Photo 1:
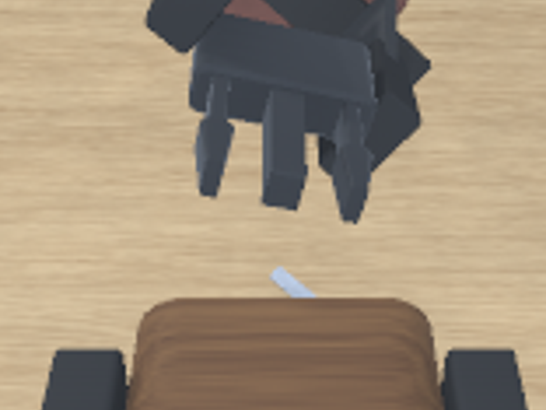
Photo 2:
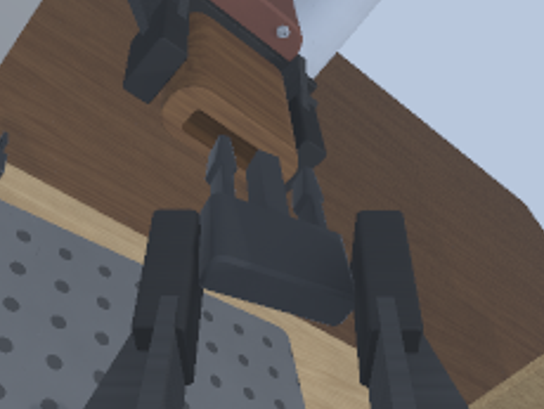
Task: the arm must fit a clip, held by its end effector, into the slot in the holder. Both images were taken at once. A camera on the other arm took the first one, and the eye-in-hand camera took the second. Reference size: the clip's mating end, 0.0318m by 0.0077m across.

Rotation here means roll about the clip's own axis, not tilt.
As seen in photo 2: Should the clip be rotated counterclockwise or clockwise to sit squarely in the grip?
counterclockwise
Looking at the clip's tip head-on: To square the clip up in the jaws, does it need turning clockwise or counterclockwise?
clockwise
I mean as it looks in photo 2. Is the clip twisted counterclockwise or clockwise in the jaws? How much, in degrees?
28 deg clockwise
